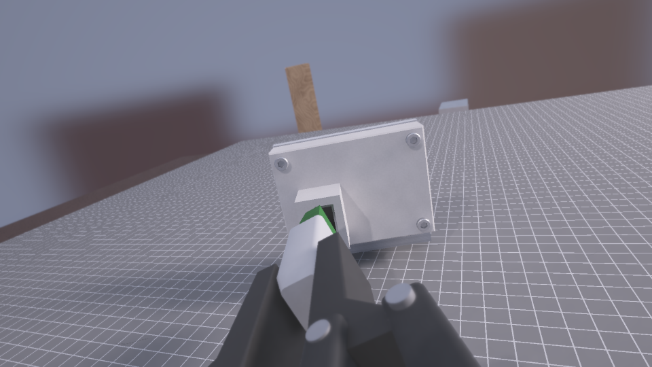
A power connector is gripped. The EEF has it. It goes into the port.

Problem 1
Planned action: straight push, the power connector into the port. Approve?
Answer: No. Swing the power connector's back end 2.4° farther from the camera, pivoting on its tip. Twist it 19.0° clockwise, as seen from its back end. Shift the power connector 1.6 mm right and 4.6 mm farther from the camera. Then push it straight in.
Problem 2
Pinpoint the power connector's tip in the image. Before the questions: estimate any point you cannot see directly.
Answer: (318, 228)
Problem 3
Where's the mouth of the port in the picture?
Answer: (322, 226)
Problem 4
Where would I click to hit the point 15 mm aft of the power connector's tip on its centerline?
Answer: (317, 243)
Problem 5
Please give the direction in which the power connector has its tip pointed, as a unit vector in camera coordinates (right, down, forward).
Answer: [0.01, -0.26, 0.97]
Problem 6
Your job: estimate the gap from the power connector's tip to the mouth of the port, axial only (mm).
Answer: 13.0 mm
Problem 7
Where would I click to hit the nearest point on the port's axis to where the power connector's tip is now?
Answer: (321, 238)
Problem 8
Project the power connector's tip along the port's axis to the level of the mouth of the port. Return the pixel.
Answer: (320, 216)
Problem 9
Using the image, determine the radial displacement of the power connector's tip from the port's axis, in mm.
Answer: 4.9 mm
